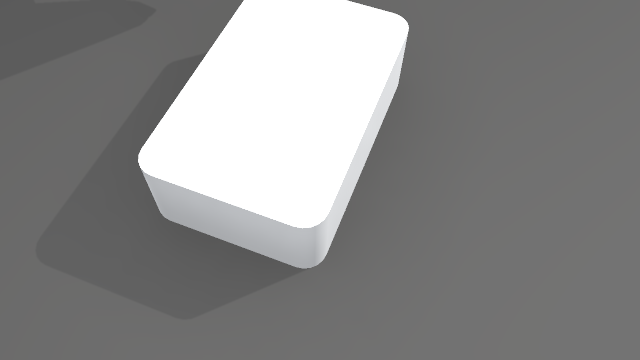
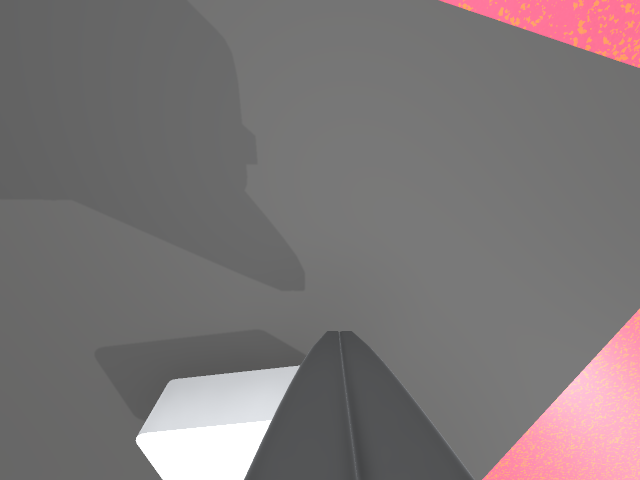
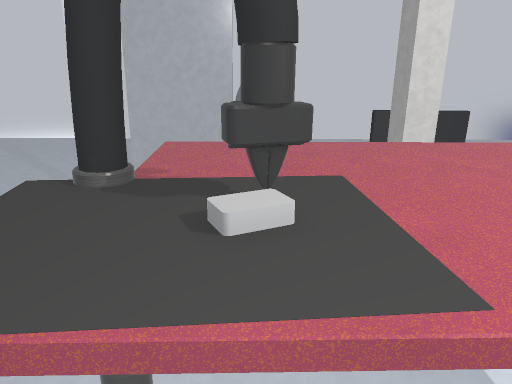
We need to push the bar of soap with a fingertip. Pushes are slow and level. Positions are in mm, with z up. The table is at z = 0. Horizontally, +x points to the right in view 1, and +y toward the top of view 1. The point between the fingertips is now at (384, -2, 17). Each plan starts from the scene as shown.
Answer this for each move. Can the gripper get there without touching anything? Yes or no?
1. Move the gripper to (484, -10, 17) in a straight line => Yes
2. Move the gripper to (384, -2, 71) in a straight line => Yes
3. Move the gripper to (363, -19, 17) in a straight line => Yes
